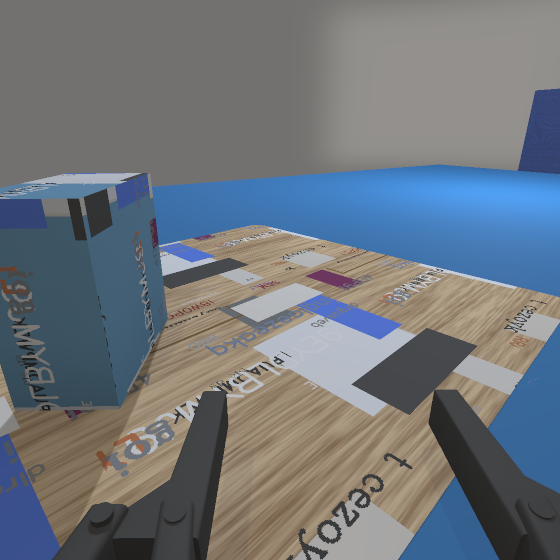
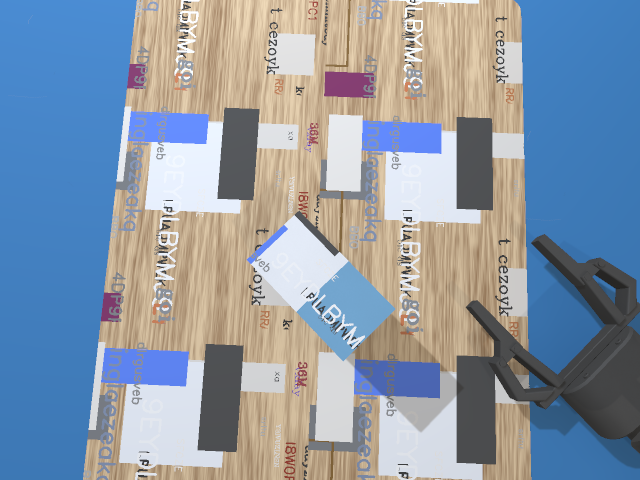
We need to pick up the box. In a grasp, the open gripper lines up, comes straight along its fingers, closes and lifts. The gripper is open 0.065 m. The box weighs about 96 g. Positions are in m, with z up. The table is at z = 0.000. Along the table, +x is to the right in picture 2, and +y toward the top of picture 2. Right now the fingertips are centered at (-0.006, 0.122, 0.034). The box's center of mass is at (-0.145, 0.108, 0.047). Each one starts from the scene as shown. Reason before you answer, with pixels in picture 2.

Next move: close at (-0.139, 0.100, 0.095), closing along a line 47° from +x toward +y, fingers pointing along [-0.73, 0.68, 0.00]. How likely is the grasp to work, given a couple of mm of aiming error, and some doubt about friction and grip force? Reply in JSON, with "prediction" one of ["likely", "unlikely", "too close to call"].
Open fingertips: (295, 335) and (365, 259)
Their height above the table: 0.095 m
Way in: clear.
The fingers overlap it by 0.035 m from their tips.
Width at the pads: 0.047 m
Once gripped, the pads press on it head-on.
Weight: about 96 g
Center of mass: (320, 288)
The pads can hold that.
Answer: {"prediction": "likely"}

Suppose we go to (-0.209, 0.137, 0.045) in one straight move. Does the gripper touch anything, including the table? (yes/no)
Path of the gripper's tip: (504, 270) to (234, 248)
Height above the table: 0.034 m to 0.045 m
After 0.070 m, a finger hits the box at (383, 310).
Answer: yes

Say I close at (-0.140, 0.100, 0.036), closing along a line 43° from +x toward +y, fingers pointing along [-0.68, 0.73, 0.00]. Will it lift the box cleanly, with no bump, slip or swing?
Open fingertips: (295, 329) and (359, 270)
Their height above the table: 0.036 m
Way in: clear.
The fingers overlap it by 0.035 m from their tips.
Width at the pads: 0.045 m
Once gripped, the pads press on it head-on.
Weight: about 96 g
Center of mass: (320, 288)
The pads can hold that.
Answer: Yes
